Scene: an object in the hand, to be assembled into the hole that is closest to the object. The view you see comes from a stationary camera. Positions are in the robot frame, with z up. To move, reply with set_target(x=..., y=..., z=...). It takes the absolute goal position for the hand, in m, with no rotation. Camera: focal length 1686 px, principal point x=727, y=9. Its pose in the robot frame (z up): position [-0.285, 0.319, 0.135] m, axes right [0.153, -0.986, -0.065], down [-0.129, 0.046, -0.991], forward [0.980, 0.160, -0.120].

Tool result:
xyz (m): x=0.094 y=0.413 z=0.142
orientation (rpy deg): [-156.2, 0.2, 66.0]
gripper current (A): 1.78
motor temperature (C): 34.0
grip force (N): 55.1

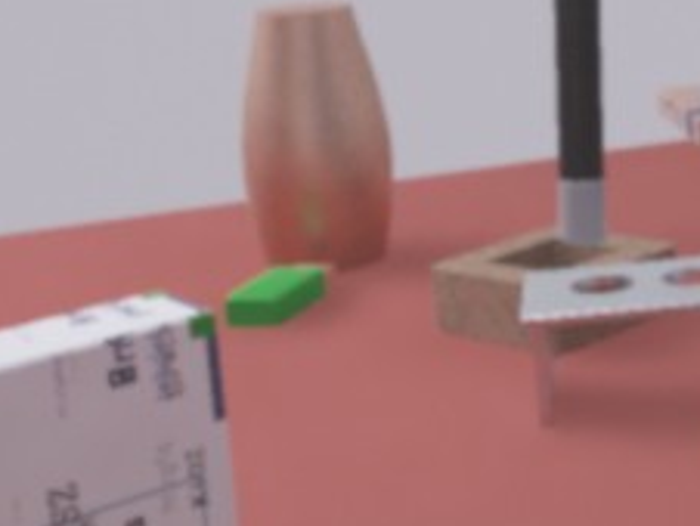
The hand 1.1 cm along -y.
set_target(x=0.094, y=0.402, z=0.142)

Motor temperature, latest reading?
34.0 C
